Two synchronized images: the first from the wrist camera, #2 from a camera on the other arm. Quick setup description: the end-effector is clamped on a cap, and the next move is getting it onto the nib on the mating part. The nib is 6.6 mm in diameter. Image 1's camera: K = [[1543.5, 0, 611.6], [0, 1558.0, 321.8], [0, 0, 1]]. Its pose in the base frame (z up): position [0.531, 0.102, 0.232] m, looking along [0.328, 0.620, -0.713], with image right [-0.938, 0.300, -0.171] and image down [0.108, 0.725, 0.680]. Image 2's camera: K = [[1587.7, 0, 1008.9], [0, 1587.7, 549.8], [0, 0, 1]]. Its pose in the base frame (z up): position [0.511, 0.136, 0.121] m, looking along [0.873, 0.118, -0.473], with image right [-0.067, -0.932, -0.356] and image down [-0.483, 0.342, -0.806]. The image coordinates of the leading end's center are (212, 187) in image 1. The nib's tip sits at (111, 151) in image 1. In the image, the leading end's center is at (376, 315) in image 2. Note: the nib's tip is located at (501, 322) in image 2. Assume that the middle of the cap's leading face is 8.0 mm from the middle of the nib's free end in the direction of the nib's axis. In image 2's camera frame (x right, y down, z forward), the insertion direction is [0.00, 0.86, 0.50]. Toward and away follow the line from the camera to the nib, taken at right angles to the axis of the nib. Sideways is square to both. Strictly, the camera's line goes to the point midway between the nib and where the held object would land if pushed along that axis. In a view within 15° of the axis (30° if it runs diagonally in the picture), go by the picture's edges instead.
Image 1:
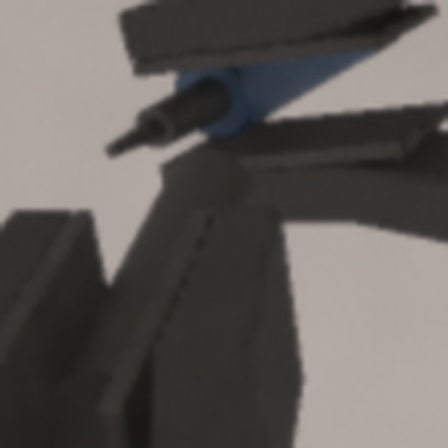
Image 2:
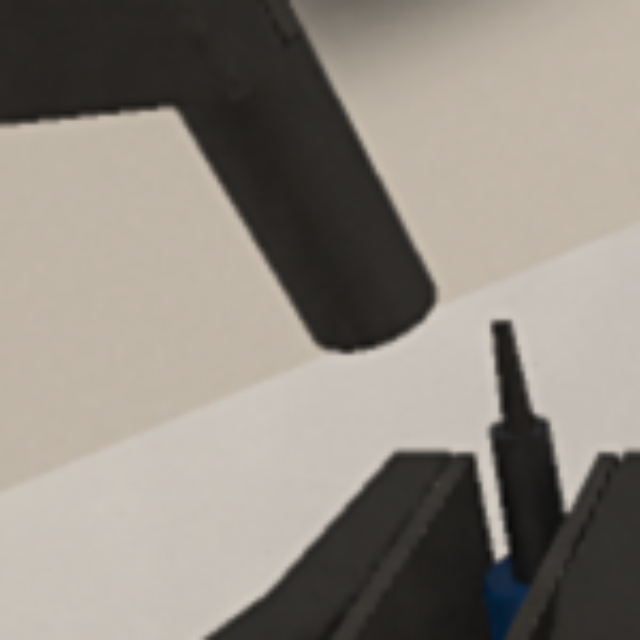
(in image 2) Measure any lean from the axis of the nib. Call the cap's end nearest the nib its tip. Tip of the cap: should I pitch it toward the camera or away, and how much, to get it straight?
Toward, 8.8°
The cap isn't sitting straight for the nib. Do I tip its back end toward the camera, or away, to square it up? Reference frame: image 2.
Away
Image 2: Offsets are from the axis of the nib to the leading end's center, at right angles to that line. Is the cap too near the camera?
Yes
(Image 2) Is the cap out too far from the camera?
No
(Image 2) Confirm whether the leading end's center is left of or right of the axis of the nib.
left
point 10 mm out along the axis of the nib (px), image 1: (68, 173)
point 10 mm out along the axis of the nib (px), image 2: (483, 221)
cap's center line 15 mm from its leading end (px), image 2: (288, 156)
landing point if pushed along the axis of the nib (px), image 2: (395, 403)
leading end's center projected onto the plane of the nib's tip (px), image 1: (242, 169)
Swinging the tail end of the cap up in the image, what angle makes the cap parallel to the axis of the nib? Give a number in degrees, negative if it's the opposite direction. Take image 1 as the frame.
+14.3
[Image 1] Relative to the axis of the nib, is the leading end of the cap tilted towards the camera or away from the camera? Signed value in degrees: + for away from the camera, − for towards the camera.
+8.9
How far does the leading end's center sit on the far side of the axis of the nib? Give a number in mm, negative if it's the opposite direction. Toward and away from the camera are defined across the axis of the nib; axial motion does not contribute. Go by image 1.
-15.6
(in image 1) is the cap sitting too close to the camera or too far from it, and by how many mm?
too close to the camera, 15.6 mm
